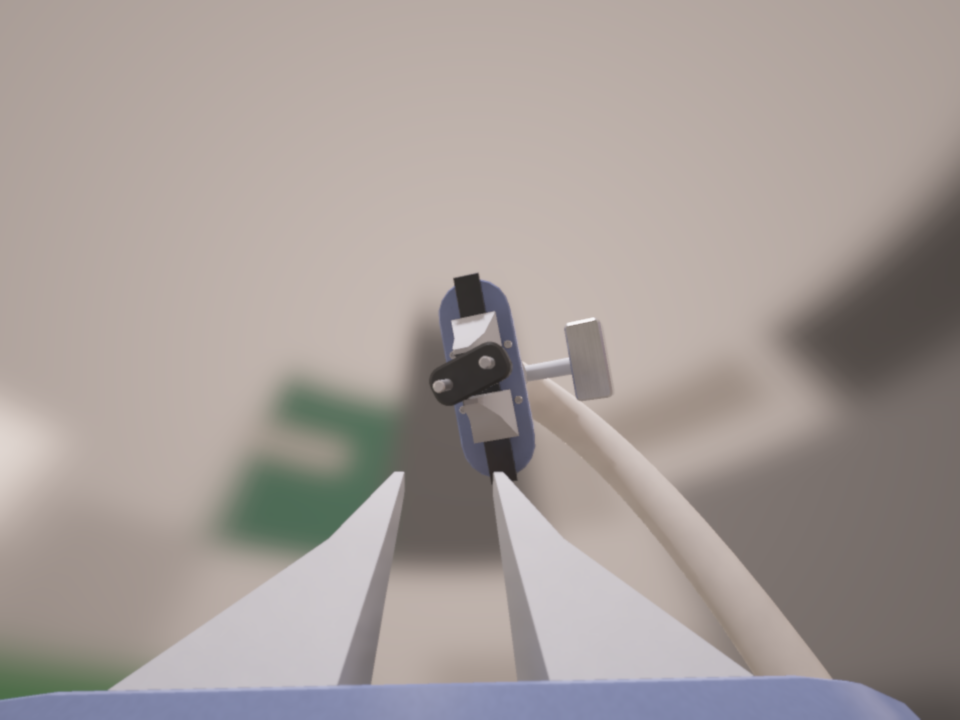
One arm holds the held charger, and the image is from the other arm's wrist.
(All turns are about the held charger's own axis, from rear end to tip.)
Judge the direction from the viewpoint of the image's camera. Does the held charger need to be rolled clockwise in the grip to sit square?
yes
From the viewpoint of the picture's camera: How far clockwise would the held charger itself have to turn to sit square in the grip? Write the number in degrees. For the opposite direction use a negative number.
17
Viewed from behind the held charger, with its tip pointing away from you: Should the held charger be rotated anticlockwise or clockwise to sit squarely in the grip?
anticlockwise
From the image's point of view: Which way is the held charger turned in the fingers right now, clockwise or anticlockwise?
anticlockwise
